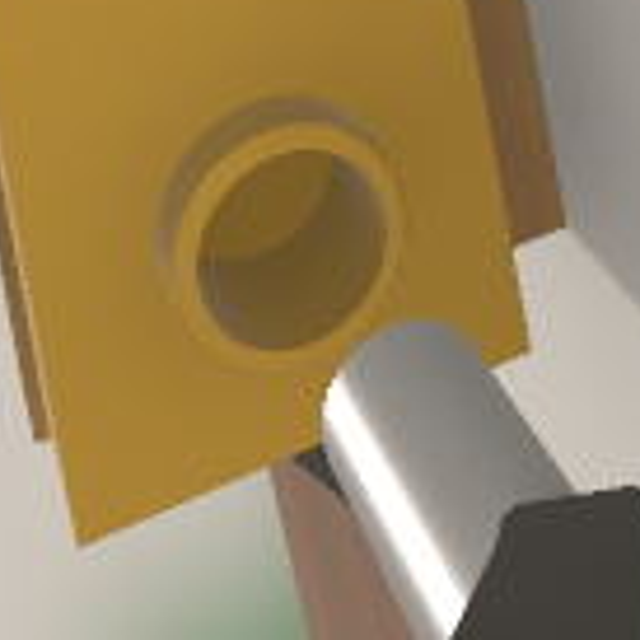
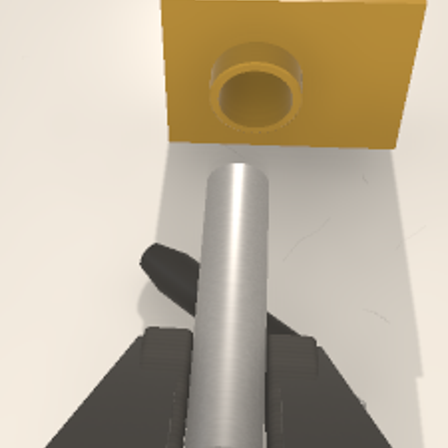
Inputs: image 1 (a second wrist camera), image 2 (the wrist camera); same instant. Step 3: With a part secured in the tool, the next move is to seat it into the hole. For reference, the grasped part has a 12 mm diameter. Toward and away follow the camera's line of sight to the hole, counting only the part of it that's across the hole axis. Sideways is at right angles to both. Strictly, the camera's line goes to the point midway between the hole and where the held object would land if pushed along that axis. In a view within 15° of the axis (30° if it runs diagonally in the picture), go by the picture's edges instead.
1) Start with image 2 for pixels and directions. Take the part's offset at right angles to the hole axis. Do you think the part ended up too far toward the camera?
No
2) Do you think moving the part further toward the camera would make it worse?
No
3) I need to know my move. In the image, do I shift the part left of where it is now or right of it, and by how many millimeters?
Right of it, 2.8 mm
